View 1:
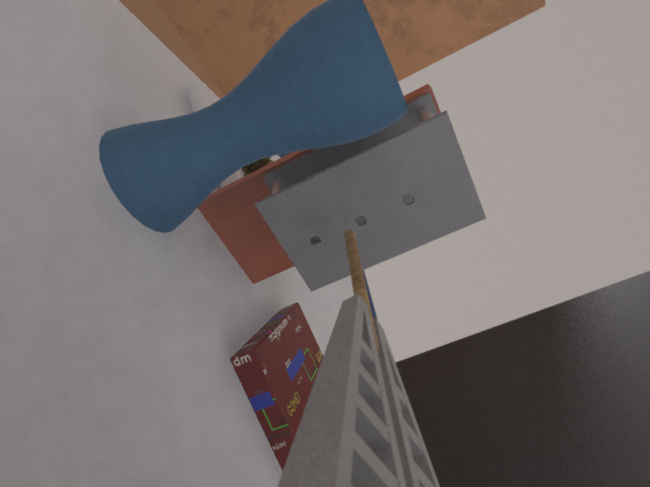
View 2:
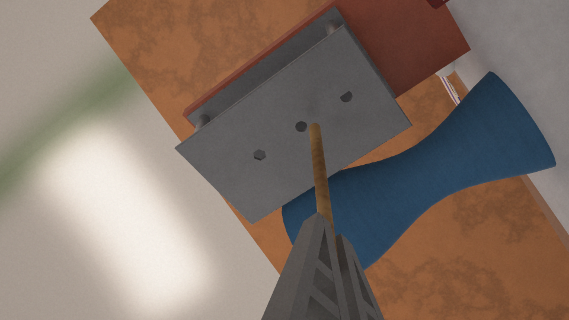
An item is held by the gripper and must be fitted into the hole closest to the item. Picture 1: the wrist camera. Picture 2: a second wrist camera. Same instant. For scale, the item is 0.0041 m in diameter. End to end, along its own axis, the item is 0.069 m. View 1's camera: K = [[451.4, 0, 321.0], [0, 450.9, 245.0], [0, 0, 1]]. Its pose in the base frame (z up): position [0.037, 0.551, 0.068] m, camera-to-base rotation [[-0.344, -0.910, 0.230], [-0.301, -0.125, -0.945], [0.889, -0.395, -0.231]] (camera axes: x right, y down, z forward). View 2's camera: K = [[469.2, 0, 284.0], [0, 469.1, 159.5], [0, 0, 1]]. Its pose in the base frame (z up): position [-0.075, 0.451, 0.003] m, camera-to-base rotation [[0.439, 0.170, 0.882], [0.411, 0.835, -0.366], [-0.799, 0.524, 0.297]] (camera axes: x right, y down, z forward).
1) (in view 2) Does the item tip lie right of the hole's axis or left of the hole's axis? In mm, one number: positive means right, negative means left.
4.8
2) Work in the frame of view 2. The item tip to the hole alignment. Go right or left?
Left
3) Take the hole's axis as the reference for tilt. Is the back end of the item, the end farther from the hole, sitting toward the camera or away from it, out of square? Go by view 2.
Away from it
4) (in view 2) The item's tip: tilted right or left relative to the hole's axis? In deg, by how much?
Right, 1°
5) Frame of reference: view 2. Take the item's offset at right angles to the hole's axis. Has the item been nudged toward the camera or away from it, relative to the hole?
Toward it
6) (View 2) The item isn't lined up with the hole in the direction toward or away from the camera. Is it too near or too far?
Too near
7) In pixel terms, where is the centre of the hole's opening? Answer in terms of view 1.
[360, 220]
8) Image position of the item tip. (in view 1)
[349, 234]
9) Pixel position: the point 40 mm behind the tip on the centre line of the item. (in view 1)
[359, 289]
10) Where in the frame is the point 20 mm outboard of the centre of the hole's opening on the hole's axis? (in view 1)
[365, 246]
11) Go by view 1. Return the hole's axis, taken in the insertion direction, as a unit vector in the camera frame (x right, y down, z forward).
[-0.01, -0.51, 0.86]
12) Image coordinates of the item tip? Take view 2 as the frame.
[314, 127]
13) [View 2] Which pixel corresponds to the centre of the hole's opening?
[301, 126]
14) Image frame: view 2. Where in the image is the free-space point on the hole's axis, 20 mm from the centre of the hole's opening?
[304, 152]
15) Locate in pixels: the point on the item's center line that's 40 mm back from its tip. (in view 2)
[322, 198]
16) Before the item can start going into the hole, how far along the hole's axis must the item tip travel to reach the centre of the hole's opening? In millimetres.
6.8 mm
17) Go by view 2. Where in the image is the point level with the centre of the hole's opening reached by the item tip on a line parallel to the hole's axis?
[313, 119]
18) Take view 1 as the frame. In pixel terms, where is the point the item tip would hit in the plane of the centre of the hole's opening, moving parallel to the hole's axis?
[348, 225]
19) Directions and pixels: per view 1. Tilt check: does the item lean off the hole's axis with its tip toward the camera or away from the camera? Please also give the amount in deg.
Away, 4°
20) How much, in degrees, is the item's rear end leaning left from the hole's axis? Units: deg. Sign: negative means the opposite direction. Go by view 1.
-2
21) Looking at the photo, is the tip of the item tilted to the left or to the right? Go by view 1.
To the left.
